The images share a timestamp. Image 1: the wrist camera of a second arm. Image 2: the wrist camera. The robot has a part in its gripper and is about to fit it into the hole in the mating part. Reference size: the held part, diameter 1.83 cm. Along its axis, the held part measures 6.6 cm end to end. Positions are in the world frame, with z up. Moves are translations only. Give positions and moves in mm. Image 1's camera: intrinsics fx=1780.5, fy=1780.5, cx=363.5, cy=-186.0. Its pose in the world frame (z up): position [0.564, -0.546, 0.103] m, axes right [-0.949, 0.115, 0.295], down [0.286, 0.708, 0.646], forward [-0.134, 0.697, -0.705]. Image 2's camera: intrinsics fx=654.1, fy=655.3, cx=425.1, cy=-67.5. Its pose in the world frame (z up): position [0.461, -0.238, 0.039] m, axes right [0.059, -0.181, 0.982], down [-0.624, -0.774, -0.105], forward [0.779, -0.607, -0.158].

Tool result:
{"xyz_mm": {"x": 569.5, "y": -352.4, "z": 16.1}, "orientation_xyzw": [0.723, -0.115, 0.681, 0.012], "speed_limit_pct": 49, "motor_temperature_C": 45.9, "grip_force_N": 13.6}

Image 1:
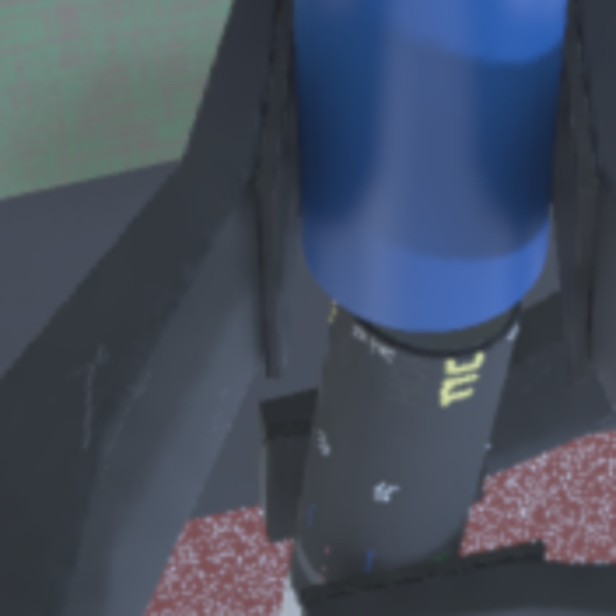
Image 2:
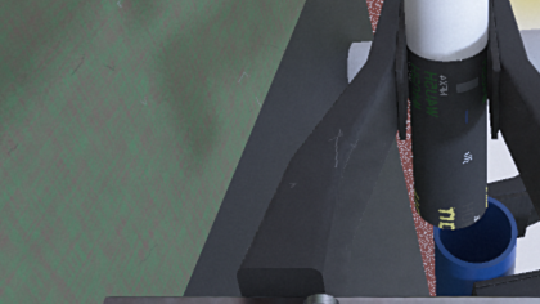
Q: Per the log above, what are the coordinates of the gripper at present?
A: {"x": 569.5, "y": -352.4, "z": 16.1}
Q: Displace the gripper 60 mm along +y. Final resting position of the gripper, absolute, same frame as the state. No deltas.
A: {"x": 569.5, "y": -292.4, "z": 16.1}
